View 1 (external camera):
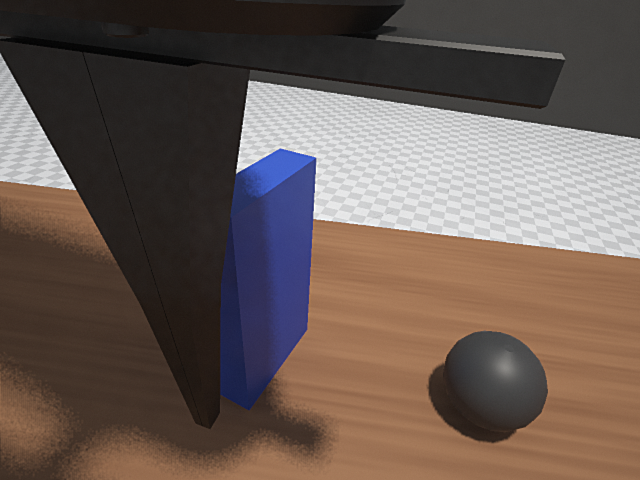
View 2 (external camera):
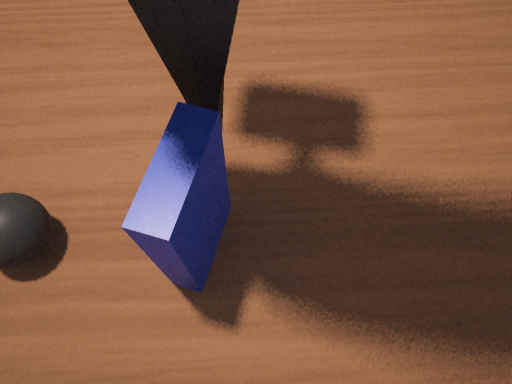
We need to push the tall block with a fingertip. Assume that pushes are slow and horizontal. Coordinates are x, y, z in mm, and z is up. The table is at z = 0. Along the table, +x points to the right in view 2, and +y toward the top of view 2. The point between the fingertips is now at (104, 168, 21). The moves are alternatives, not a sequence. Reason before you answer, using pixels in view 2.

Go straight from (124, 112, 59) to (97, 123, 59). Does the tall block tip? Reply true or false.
Center of mass: (192, 214)
Path: (251, 231) to (188, 206)
The push is 59 mm up, and the edge of the base is 8 mm past the center of mass.
Tipping takes table friction over about 0.1, and most tables have more.
Answer: true

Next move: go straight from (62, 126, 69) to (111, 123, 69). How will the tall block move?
Center of mass: (192, 214)
Path: (100, 189) to (218, 198)
The push is 69 mm up, and the edge of the base is 8 mm past the center of mass.
Tipping takes table friction over about 0.1, and most tables have more.
Answer: It starts to tip over.
